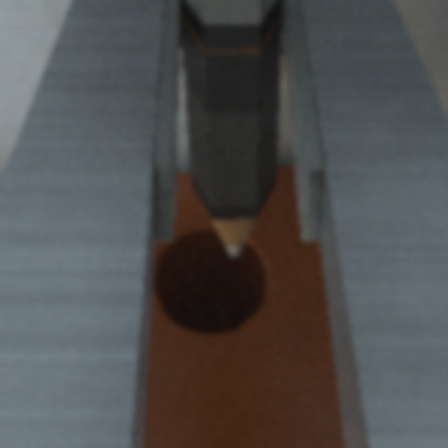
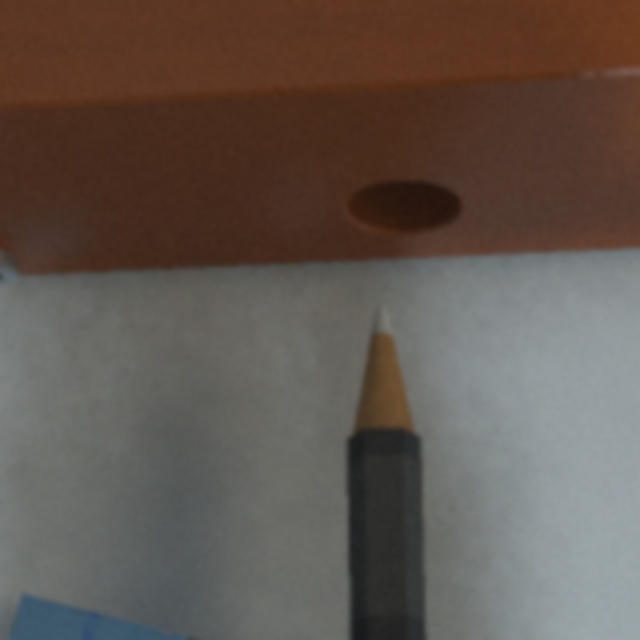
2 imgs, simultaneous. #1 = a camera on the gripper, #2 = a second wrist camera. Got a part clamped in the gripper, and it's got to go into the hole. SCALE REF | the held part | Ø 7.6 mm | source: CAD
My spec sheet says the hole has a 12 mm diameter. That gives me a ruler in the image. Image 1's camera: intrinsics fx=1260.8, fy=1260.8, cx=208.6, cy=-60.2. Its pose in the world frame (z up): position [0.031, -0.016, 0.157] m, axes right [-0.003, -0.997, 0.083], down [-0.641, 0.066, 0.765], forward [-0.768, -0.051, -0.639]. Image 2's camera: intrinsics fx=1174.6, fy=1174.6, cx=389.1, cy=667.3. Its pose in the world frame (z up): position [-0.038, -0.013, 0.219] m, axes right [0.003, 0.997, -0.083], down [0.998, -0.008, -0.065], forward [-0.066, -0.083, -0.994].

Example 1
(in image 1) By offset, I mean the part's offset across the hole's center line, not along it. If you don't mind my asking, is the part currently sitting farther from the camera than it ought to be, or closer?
closer

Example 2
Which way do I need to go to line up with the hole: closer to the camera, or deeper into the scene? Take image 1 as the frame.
Deeper into the scene.

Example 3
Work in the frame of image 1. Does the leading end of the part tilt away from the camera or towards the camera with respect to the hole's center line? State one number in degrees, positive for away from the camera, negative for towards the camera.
2

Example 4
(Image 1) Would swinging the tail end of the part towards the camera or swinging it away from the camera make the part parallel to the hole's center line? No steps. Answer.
away
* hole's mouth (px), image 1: (210, 279)
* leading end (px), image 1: (234, 251)
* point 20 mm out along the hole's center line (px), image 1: (209, 186)
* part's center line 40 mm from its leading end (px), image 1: (231, 24)
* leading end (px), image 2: (381, 303)
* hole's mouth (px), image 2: (403, 209)
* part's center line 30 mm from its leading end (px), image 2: (387, 592)
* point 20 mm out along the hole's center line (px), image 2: (405, 396)
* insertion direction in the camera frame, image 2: [-0.01, -1.00, 0.07]
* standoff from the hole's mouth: 10.9 mm
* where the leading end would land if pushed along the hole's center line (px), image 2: (380, 199)
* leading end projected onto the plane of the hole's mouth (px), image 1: (233, 298)

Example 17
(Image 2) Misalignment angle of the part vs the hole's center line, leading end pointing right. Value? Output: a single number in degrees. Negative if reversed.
-1
